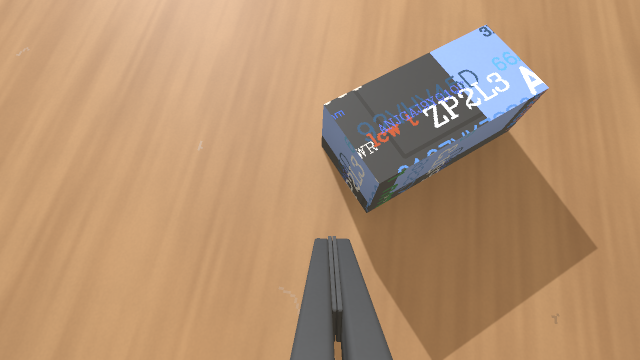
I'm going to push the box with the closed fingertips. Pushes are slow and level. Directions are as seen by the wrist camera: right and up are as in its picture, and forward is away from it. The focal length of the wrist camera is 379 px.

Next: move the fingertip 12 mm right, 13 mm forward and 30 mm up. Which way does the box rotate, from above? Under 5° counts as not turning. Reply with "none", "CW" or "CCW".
CW

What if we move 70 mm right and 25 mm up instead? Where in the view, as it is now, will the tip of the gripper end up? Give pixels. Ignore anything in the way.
(574, 162)
